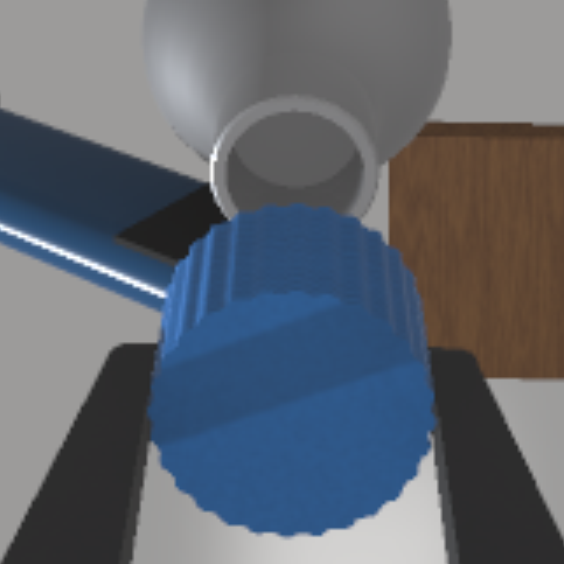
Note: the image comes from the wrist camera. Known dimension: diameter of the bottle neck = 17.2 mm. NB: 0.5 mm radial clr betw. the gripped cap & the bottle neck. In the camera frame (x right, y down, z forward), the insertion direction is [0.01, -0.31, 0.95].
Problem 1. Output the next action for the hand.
It's lined up and straight, so guide it straight on.
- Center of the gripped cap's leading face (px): (292, 319)
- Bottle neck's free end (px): (294, 175)
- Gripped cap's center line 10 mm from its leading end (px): (292, 387)
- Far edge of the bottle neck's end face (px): (293, 250)
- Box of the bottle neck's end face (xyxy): [210, 97, 379, 250]
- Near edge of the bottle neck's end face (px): (295, 96)
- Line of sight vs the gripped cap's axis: 31°
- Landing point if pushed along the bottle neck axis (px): (294, 175)
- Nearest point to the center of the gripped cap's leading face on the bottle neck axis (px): (292, 319)
